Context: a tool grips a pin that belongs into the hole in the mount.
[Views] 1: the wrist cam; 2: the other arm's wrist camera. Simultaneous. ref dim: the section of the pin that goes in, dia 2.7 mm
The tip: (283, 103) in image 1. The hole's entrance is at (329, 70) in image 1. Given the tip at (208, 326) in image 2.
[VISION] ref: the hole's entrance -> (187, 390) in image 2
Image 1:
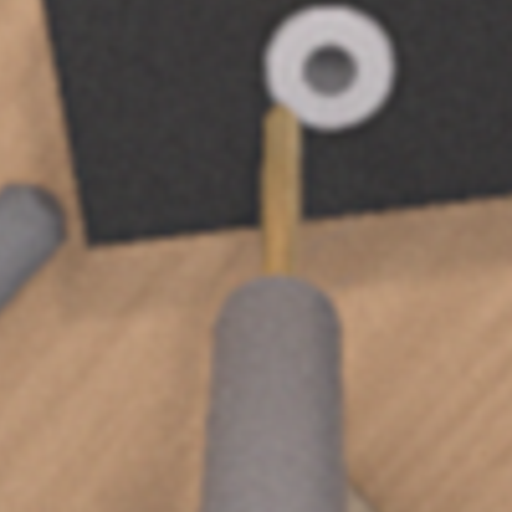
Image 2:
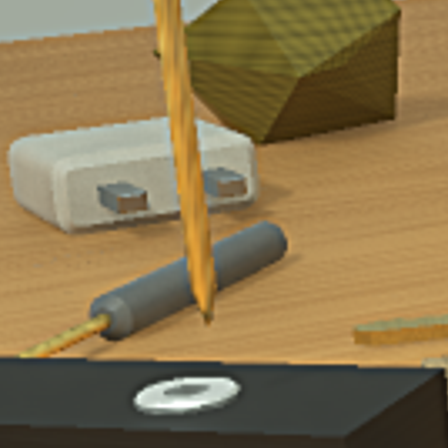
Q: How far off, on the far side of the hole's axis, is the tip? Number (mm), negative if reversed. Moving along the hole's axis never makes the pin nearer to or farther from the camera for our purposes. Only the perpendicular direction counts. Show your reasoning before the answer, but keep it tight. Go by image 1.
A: Image 1: tip at (283, 103), hole at (329, 70)
Image 2: tip at (208, 326), hole at (187, 390)
Let g be the gap along the axis, d the offset away from image 1's camera, and s the offset to the right in image 1
s ≈ -3.9 mm
In image 1 it looks 2.6 mm out along the axis: 0.36 g + 0.93 d + 0.03 s = 2.6
In image 2 it looks 6.4 mm out along the axis: 0.97 g + 0.2 d + 0.16 s = 6.4
Solving: g = 7.2 mm, d = 0.1 mm
=> 0.1
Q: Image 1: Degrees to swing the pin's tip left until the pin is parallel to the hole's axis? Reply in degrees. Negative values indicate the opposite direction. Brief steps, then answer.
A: Tip at (283, 103)
50 mm back along its center line: (276, 402)
If it were straight, that would be at (279, 402)
The difference has a component of 3.7 px left
At about 16.0 px/mm, that's 3.7 / 16.0 = 0.2 mm
Its tail end leans asin(0.2 / 50) = 0° that way
=> 0
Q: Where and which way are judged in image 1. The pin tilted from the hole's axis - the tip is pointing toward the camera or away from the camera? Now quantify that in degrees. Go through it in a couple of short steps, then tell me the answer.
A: If it were straight, the pin would be seen about 22° from end-on
It's seen about 22° from end-on
Its tail end leans 22 - 22 = 0°
=> 0°
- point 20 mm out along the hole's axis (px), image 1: (333, 163)
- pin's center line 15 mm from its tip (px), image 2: (190, 184)
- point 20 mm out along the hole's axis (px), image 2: (161, 205)
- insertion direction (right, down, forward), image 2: [0.06, 0.95, 0.30]
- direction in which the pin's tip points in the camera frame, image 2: [0.06, 0.95, 0.30]
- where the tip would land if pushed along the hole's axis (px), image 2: (217, 392)
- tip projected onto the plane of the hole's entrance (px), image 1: (284, 72)
